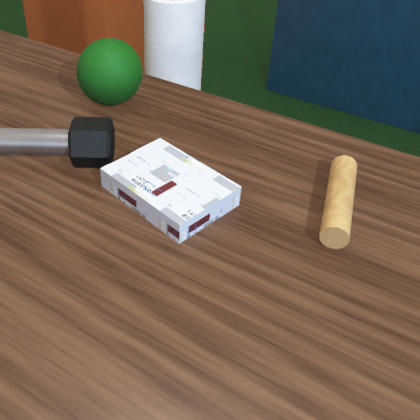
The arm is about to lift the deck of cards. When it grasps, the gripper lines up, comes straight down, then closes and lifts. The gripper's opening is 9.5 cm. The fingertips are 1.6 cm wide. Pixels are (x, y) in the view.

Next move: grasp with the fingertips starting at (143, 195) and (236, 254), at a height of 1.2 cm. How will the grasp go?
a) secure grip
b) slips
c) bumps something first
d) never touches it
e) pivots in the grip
c
